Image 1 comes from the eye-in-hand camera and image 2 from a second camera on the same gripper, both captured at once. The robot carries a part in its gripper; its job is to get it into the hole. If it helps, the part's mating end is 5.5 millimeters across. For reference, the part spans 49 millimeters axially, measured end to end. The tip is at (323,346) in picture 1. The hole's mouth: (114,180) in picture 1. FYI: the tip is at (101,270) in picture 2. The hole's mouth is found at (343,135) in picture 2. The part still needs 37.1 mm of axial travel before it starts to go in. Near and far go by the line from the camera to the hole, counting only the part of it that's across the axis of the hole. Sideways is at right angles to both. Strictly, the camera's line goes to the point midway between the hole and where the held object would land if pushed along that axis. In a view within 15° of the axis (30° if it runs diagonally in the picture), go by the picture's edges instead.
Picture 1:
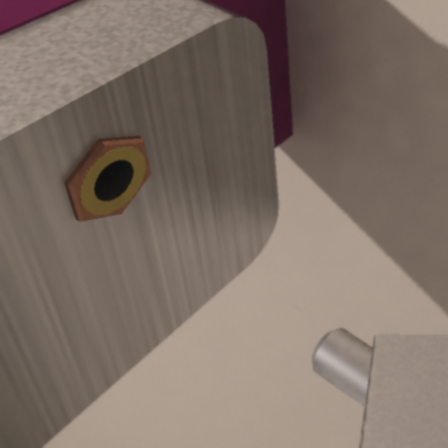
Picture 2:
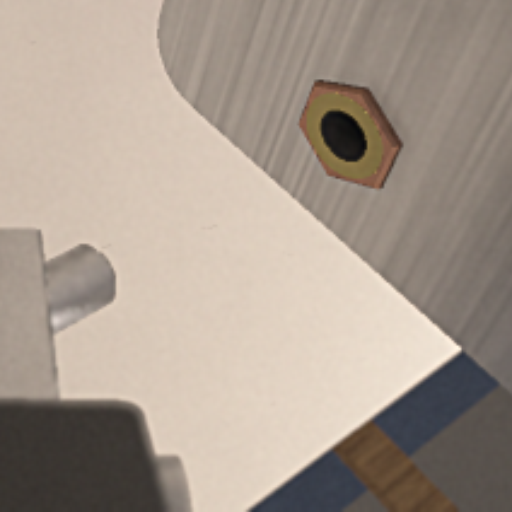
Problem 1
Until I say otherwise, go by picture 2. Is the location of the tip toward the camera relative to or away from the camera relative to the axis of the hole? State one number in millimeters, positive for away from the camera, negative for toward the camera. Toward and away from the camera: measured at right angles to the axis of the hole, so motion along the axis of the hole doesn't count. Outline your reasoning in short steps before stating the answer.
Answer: Picture 2: tip at (101,270), hole at (343,135)
Picture 1: tip at (323,346), hole at (114,180)
Let g be the gap along the axis, d the offset away from picture 2's camera, and s the offset downward in picture 2
s ≈ 1.2 mm
In picture 2 it looks 23.9 mm out along the axis: 0.7 g + 0.71 d - 0.01 s = 23.9
In picture 1 it looks 28.5 mm out along the axis: 0.76 g - 0.34 d - 0.55 s = 28.5
Solving: g = 37.1 mm, d = -2.9 mm
Answer: -2.9
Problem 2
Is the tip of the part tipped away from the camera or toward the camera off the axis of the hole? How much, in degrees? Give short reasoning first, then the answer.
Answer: If it were straight, the part would be seen about 60° from end-on
It's seen about 59° from end-on
Its tail end leans 60 - 59 = 1° toward the camera, so its tip points away from the camera
Answer: away, 1 deg
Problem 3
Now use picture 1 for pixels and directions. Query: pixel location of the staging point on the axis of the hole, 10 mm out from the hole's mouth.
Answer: (168,213)
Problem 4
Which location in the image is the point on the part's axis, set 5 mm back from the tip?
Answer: (358,370)
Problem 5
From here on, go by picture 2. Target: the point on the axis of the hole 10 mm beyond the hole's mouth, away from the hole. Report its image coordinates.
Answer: (281,166)
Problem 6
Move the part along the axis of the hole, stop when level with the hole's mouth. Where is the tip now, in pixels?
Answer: (368,136)
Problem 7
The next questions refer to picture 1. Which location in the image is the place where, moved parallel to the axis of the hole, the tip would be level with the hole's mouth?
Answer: (100,203)
